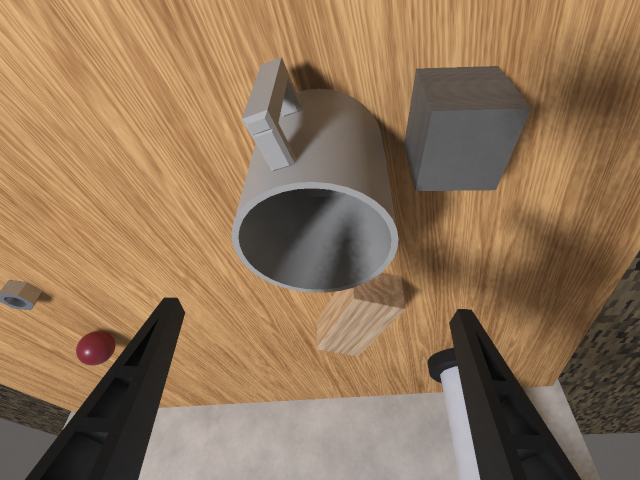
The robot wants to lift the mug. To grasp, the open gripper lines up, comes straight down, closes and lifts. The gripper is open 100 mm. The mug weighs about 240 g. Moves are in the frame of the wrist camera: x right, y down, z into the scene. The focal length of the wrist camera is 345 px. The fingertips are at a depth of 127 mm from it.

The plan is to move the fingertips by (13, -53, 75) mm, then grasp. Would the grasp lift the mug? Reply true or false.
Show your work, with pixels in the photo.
Open fingertips: (255, 190) and (426, 197)
Their height above the table: 51 mm
Way in: a finger hits the mug at (233, 230).
Answer: false

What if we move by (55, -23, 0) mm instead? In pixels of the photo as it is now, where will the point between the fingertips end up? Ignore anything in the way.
(467, 248)

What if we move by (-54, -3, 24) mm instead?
(194, 292)
